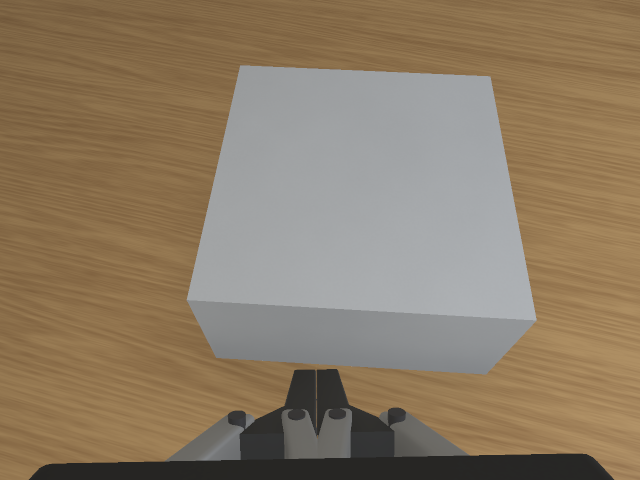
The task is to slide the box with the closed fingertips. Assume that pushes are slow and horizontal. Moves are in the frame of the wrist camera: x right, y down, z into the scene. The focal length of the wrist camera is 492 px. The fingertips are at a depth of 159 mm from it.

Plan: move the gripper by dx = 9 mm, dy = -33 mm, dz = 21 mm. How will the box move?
It slides along with almost no turn.

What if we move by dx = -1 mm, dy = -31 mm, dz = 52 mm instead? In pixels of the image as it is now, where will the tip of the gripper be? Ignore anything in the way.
(313, 285)

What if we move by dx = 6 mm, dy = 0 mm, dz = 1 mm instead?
(335, 397)
